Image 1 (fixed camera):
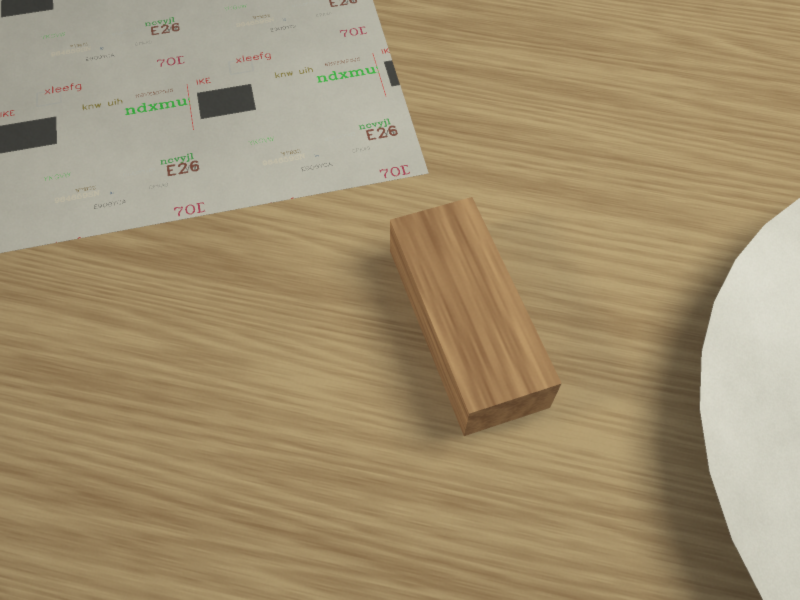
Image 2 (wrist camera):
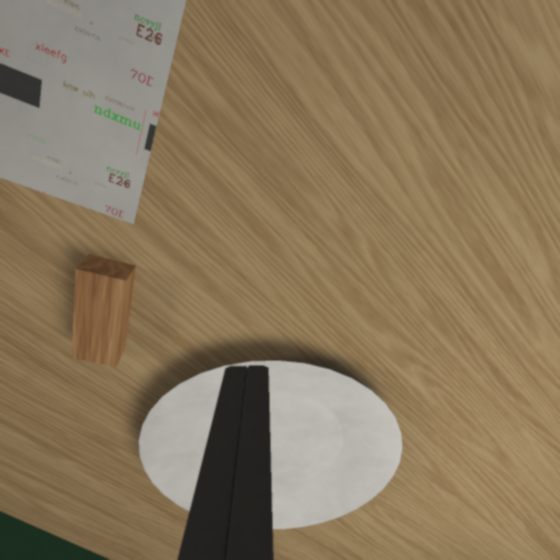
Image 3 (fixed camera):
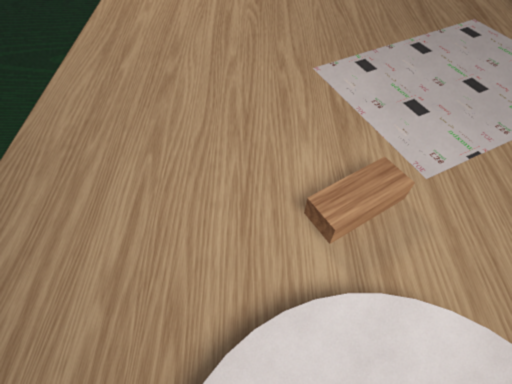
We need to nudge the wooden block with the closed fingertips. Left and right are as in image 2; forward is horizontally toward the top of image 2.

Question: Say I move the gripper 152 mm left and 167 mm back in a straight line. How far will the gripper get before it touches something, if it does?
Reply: All the way
